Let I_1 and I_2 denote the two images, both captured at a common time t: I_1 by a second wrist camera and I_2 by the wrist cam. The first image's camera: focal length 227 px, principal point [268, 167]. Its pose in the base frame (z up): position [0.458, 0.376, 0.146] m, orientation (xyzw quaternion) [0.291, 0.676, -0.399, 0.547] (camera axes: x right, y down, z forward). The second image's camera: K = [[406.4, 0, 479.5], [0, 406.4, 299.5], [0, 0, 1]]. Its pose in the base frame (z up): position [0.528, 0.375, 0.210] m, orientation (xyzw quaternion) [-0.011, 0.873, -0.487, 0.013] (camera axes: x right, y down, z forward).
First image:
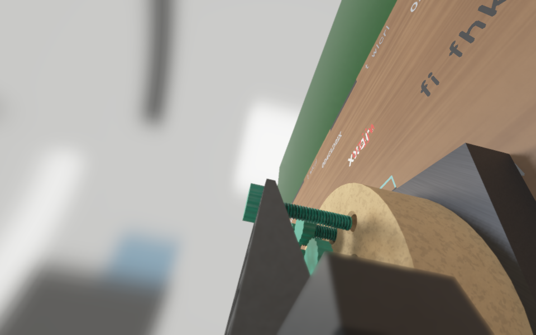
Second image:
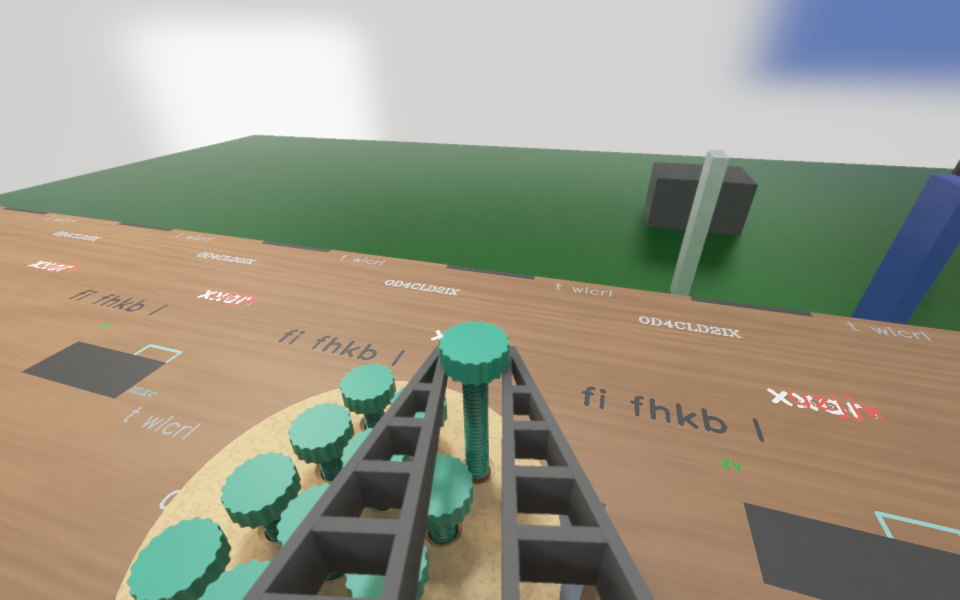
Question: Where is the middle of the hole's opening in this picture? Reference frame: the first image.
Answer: [350, 222]
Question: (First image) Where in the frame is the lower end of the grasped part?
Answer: [348, 223]
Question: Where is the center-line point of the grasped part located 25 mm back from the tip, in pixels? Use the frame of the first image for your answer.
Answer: [303, 213]
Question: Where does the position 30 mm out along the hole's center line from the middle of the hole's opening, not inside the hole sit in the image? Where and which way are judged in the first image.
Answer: [296, 210]
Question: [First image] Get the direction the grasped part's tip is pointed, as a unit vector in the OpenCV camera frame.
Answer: [0.97, 0.22, 0.08]
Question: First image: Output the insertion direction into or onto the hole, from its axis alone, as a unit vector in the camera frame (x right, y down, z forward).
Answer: [0.97, 0.22, 0.08]
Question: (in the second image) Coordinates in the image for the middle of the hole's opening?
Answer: [477, 468]
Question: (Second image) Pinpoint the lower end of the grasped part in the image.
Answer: [477, 468]
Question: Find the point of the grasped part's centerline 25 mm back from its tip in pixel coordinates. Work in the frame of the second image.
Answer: [476, 417]
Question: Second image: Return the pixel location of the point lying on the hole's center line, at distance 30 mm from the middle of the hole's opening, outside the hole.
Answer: [476, 406]
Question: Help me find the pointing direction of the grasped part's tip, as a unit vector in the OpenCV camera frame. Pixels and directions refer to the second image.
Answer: [0.01, 0.85, 0.53]
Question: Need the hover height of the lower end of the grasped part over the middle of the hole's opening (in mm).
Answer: 1.4
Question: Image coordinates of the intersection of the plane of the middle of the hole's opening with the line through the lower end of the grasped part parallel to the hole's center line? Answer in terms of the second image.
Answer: [477, 471]
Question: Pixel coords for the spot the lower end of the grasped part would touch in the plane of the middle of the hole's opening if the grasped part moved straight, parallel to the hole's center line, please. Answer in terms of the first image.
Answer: [351, 223]
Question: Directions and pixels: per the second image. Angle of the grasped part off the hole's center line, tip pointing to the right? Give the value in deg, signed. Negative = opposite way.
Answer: 0
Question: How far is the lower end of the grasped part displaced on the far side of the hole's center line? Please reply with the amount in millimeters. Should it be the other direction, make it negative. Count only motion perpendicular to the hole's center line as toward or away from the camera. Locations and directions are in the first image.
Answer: -0.8
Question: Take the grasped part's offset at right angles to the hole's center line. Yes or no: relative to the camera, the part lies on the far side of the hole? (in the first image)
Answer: No
